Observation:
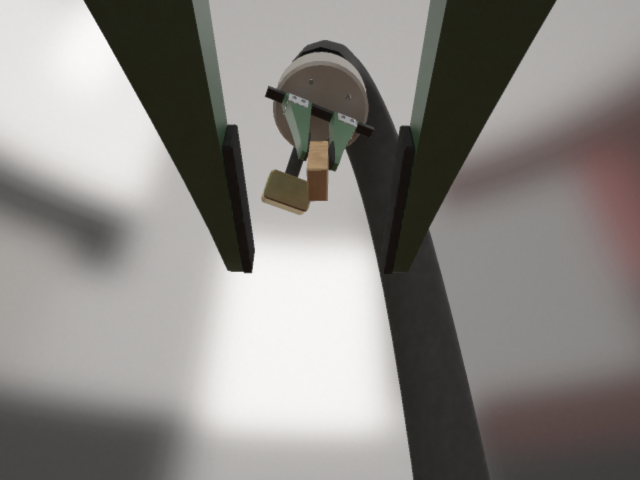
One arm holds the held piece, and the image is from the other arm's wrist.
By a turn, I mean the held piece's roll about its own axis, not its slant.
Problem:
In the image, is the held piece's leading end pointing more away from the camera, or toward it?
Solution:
Toward
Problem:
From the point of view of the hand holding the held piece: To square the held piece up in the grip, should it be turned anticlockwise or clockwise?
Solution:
Anticlockwise
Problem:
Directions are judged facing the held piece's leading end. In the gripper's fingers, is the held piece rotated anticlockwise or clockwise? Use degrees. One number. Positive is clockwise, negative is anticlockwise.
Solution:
-23.0
